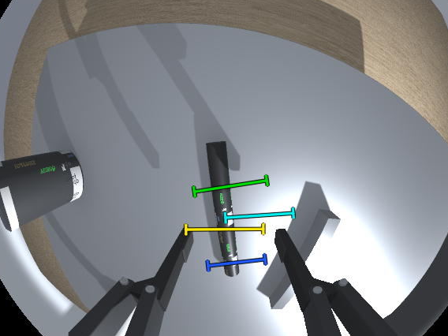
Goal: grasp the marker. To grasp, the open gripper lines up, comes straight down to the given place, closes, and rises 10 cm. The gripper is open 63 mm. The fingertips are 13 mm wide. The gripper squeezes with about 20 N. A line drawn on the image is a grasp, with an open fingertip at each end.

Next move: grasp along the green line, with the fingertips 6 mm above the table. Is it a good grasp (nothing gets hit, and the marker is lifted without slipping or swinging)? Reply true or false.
true
